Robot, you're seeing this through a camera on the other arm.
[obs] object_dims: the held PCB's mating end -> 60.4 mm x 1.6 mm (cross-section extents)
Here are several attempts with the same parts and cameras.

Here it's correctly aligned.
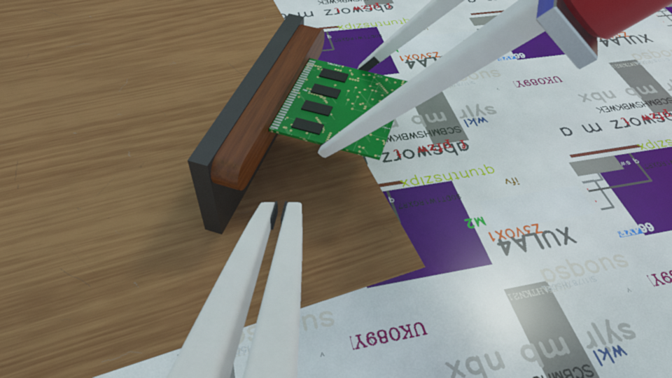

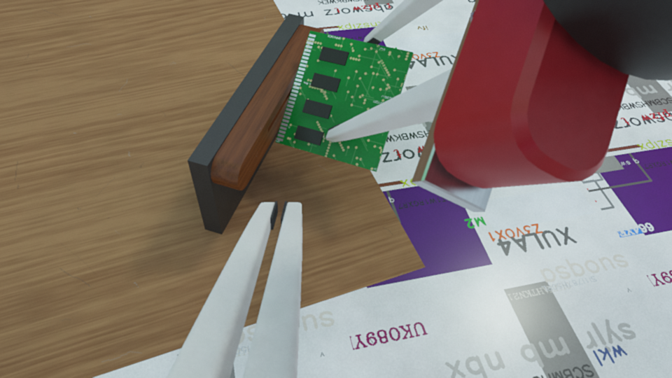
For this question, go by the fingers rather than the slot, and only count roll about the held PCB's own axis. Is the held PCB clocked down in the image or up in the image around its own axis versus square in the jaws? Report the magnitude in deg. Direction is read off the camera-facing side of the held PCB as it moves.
Down, 10.8°
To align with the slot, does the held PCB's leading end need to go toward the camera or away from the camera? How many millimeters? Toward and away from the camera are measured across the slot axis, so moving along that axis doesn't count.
Away, 2.0 mm
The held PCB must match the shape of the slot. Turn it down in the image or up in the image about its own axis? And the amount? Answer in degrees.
Up, 38.3°
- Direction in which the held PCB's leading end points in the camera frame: [-0.90, -0.28, 0.32]
